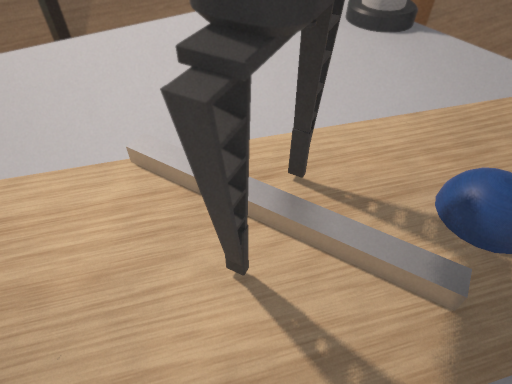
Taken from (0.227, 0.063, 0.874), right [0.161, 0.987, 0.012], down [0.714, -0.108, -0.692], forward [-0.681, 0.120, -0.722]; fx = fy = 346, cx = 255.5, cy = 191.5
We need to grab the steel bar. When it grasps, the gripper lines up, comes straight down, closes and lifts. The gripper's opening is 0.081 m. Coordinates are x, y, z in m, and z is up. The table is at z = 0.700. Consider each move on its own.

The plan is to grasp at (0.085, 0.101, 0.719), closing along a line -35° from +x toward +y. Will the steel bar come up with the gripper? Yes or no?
No

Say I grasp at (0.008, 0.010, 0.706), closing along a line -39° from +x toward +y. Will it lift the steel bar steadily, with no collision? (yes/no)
no

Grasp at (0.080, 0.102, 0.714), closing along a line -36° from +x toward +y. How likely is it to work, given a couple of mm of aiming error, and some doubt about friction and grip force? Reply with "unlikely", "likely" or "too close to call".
too close to call

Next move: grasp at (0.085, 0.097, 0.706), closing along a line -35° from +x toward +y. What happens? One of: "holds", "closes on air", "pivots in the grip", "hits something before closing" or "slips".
holds

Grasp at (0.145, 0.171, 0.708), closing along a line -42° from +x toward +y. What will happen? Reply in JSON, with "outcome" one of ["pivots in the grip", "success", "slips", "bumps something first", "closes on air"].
{"outcome": "pivots in the grip"}

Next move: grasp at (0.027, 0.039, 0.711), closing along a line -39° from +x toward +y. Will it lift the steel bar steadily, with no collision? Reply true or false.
false

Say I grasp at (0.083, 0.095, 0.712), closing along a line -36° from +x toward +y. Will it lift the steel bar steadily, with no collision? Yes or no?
Yes

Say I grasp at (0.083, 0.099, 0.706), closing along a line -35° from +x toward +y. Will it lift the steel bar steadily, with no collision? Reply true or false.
true

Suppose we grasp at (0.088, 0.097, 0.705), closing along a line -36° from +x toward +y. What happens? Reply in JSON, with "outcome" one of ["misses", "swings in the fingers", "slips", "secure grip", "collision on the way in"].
{"outcome": "secure grip"}
